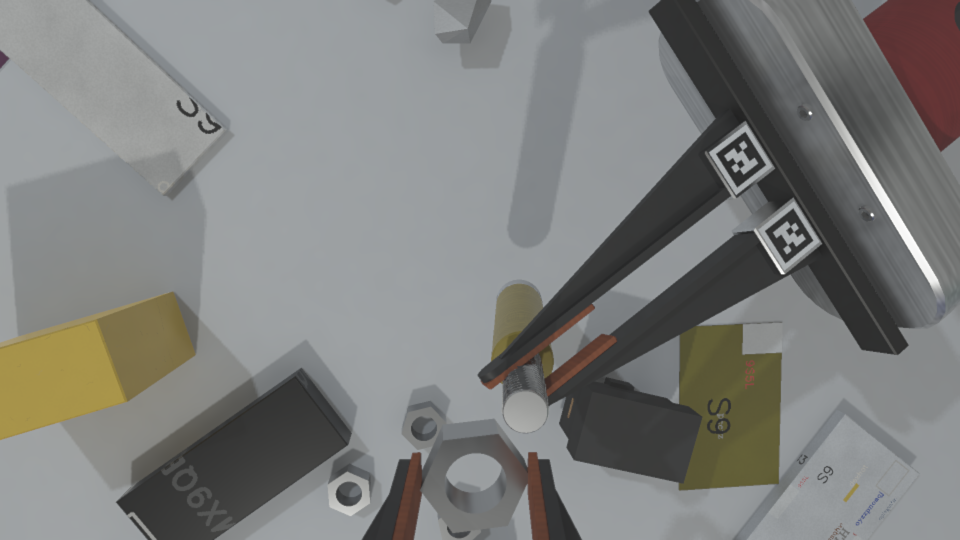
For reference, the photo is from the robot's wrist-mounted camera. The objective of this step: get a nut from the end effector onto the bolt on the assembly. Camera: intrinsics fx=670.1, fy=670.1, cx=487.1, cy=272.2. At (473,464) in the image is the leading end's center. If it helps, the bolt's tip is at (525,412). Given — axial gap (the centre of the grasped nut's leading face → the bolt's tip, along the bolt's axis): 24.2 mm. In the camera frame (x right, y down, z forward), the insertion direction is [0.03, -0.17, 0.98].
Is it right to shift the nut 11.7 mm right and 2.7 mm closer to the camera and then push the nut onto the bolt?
Not yet. Swing the nut's rear end 5.9° left and 5.1° farther from the camera, pivoting on its leading end. Then make that move, and guide it straight on.
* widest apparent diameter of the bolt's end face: 46 px
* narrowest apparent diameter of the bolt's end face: 43 px
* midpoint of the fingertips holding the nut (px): (474,471)
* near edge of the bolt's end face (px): (526,390)
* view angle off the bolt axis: 21.8°
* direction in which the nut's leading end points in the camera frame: [-0.07, -0.09, 0.99]
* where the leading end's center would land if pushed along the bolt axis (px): (478,420)
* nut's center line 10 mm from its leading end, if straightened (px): (470,487)
